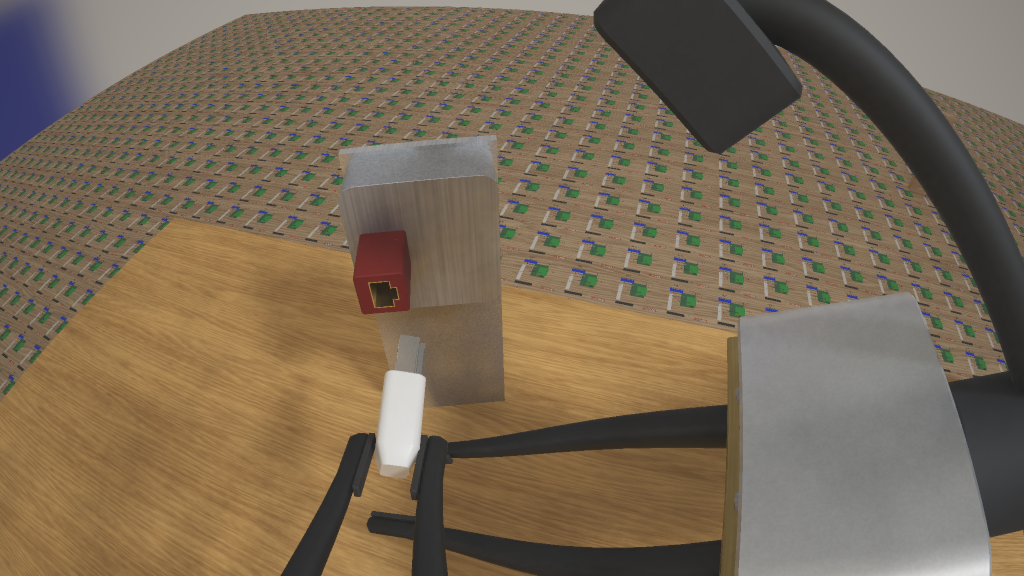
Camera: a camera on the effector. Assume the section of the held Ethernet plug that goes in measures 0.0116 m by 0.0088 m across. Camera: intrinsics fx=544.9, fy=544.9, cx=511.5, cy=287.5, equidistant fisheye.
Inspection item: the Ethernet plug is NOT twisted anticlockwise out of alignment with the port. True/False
True
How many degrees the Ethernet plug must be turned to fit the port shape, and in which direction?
15° counterclockwise
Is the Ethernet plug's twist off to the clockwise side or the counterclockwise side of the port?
clockwise
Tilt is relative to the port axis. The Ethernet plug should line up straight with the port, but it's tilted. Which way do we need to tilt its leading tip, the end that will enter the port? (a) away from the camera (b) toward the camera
a
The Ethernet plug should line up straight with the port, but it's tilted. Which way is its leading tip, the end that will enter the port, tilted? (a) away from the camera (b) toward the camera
b
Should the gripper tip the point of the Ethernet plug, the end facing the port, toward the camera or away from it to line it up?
Away from it
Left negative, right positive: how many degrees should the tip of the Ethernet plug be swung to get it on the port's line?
-5°
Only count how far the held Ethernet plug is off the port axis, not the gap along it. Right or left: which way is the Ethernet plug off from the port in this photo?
It's off to the right.
